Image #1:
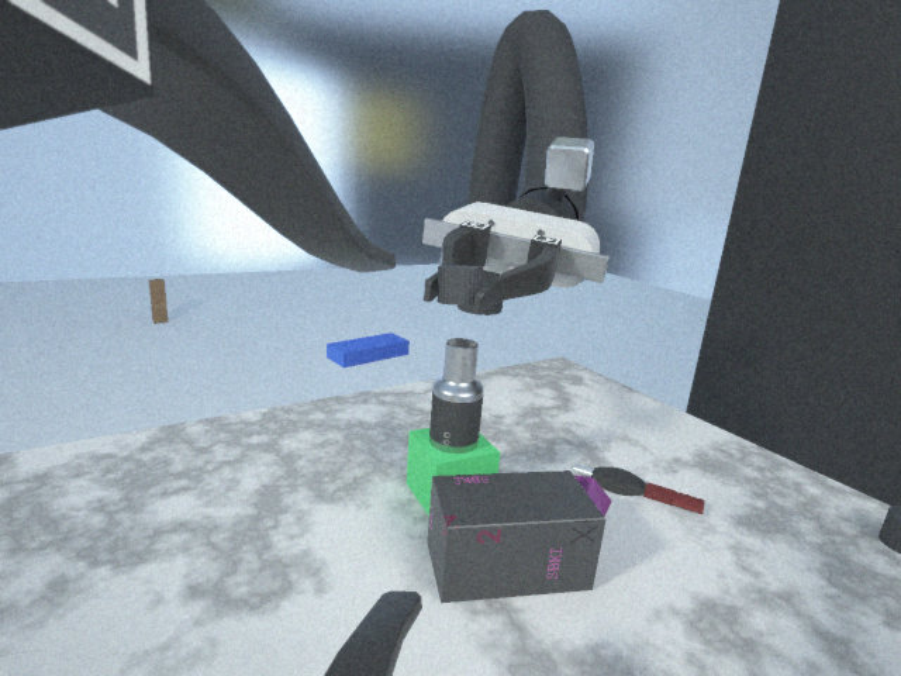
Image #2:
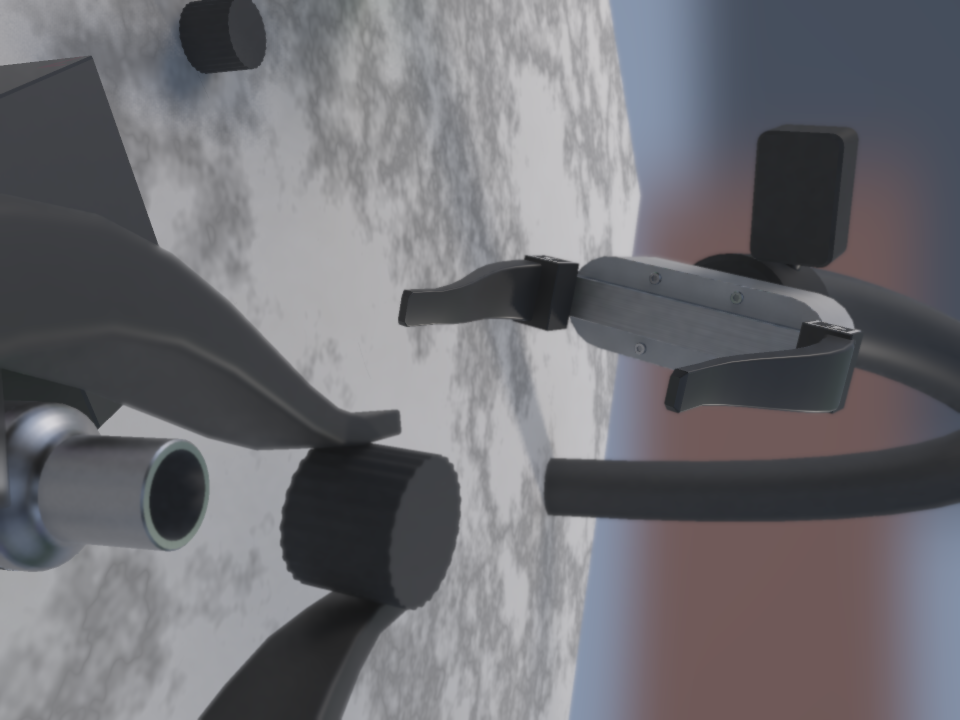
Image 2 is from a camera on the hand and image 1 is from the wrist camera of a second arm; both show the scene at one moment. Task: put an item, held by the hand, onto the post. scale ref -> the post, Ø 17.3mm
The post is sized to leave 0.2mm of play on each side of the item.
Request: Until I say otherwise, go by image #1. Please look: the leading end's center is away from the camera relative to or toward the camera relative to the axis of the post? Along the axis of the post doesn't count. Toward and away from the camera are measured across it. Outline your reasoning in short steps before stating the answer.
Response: Image #1: leading end at (459, 302), post at (462, 343)
Image #2: leading end at (323, 510), post at (178, 494)
Let g be the gap along the axis, d the offset away from image #1's camera, and s the offset to the right in image #1
s ≈ -3.1 mm
In image #1 it looks 20.4 mm out along the axis: 0.95 g + 0.31 d = 20.4
In image #2 it looks 21.4 mm out along the axis: 0.81 g - 0.51 d - 0.27 s = 21.4
Solving: g = 22.8 mm, d = -4.1 mm
So: Toward
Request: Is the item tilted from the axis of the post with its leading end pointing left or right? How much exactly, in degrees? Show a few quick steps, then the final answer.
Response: Leading end at (459, 302)
10 mm back along its center line: (459, 282)
If it were straight, that would be at (461, 283)
The difference has a component of 1.3 px left
At about 1.99 px/mm, that's 1.3 / 1.99 = 0.7 mm
Its rear end leans asin(0.7 / 10) = 4° that way, so its leading end points right
So: Right, 4°
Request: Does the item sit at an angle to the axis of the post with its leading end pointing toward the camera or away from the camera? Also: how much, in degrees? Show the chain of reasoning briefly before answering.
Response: If it were straight, the item would be seen about 76° from end-on
It's seen about 83° from end-on
Its rear end leans 83 - 76 = 7° away from the camera, so its leading end points toward the camera
So: Toward, 7°
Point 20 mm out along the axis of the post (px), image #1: (465, 306)
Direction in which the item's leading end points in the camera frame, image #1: [-0.01, 0.98, 0.19]
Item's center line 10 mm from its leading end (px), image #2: (380, 522)
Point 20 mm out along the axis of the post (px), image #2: (292, 502)
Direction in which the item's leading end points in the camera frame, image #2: [-0.91, -0.11, 0.40]
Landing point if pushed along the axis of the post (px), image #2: (196, 501)
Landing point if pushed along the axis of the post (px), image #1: (456, 344)
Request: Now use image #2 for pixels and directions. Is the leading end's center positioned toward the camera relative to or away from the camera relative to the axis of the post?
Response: Away
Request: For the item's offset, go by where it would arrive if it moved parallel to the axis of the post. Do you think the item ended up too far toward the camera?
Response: No
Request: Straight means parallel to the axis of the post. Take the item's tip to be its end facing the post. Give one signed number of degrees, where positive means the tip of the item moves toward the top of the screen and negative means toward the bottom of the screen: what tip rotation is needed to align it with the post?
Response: -7
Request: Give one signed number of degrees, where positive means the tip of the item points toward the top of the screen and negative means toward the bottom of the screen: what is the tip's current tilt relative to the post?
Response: 7
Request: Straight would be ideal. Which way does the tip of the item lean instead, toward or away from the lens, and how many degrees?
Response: Away from the lens, 4°
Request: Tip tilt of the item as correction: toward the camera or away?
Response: As correction, the tip should be tilted 4° toward the camera.
